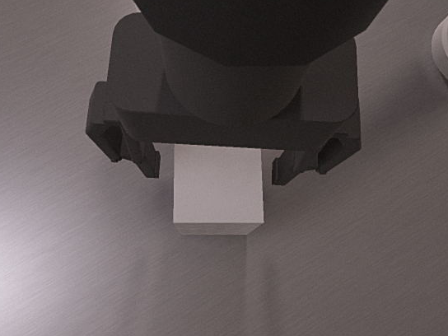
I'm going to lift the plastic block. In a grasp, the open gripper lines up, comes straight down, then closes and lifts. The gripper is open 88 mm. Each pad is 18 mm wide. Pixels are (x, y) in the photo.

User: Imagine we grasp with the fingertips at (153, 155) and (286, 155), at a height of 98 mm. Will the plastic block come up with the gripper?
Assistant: No
